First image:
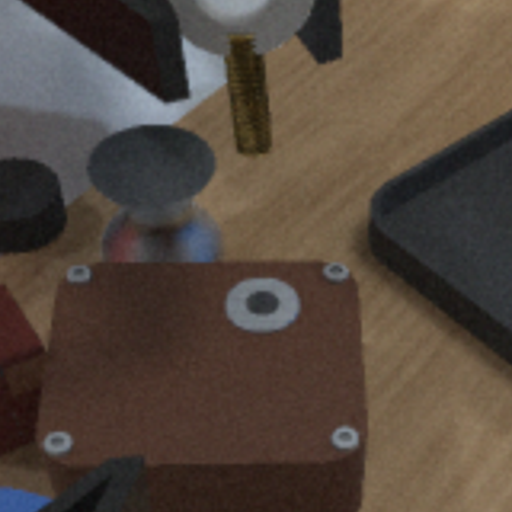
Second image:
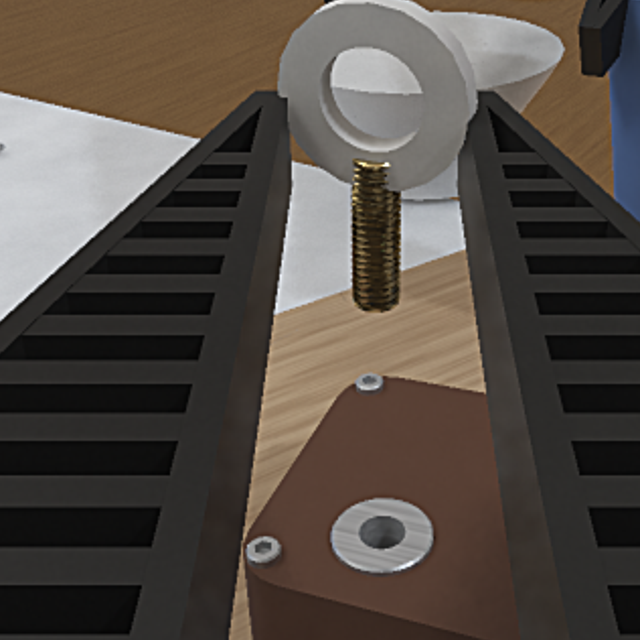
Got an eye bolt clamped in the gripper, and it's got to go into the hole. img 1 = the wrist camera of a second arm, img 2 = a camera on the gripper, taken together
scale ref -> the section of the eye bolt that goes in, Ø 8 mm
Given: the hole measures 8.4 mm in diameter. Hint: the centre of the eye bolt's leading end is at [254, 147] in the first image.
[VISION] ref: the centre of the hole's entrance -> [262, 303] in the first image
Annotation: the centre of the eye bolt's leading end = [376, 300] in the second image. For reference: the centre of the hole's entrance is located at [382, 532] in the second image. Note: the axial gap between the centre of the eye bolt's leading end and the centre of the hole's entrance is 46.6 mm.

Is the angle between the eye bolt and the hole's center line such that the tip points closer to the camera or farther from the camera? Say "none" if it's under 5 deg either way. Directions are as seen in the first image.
none
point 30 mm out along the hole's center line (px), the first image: [258, 206]
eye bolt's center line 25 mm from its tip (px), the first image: [241, 34]
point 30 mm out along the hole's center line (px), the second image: [375, 390]
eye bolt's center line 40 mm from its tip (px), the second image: [376, 72]
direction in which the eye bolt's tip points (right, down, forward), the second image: [0.00, 0.90, 0.44]
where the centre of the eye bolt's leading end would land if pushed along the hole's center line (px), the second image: [385, 527]
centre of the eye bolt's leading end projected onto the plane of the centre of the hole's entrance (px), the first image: [261, 306]
